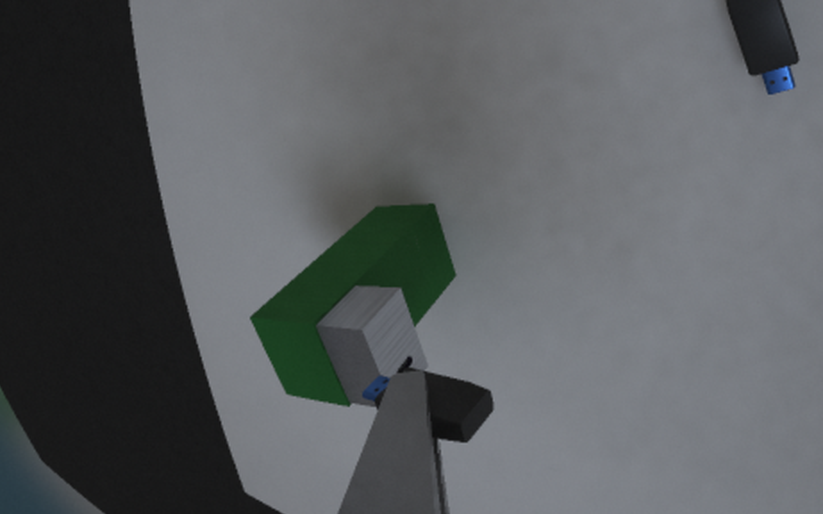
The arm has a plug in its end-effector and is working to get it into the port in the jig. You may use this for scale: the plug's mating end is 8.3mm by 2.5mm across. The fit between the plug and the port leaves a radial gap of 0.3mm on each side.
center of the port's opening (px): [404, 367]
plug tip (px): [372, 386]
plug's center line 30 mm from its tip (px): [474, 415]
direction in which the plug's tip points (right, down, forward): [-0.83, -0.02, 0.56]
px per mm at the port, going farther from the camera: 1.9
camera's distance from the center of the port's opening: 18.9 cm
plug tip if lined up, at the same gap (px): [426, 369]
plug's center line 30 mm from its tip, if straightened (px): [479, 400]
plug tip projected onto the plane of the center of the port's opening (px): [349, 383]
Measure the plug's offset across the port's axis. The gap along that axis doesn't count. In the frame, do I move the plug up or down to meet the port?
up
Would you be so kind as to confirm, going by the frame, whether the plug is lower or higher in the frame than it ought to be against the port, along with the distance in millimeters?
Lower, 6.3 mm
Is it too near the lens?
Yes
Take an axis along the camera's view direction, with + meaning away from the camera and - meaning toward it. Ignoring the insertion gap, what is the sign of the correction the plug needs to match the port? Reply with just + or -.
+
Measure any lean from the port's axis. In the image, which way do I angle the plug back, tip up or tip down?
Tip down
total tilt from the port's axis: 7°
